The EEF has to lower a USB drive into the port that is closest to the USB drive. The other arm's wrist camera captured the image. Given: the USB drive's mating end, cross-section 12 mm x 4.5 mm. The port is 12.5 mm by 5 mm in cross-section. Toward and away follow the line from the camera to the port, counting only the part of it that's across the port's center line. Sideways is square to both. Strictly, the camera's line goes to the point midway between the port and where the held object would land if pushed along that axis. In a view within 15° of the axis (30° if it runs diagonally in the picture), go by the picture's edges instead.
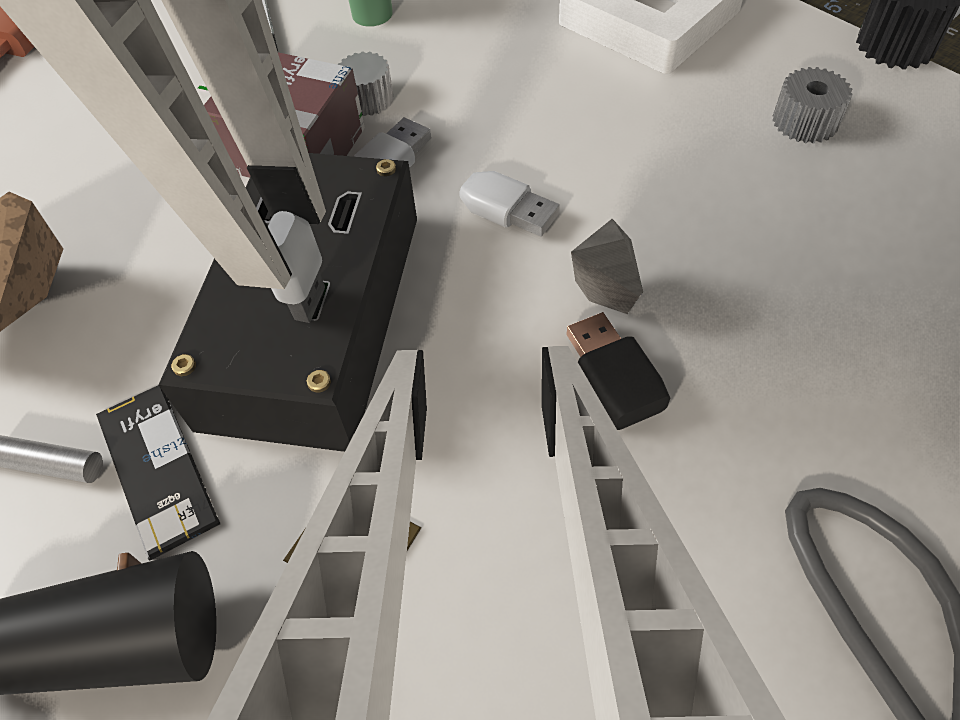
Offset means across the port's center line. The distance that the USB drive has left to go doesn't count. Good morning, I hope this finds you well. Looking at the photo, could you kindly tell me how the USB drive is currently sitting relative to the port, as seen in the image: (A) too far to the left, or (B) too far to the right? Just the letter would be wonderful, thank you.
A

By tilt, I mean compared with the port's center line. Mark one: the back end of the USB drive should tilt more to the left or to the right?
right

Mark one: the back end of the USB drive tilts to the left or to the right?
left

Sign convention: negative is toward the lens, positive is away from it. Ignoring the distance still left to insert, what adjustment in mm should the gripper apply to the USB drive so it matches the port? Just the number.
1.5

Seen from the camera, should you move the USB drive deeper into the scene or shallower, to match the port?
Deeper

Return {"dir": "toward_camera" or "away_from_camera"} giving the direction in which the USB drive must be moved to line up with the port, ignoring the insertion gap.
{"dir": "away_from_camera"}

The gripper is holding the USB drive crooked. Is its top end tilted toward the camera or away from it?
toward

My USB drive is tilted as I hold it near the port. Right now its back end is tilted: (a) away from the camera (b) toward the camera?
b

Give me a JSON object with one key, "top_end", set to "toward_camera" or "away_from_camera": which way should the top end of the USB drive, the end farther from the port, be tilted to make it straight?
{"top_end": "away_from_camera"}

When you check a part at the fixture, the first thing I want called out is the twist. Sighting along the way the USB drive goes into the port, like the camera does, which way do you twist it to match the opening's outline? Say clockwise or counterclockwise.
counterclockwise

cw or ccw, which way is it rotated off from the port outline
cw

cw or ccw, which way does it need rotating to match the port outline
ccw
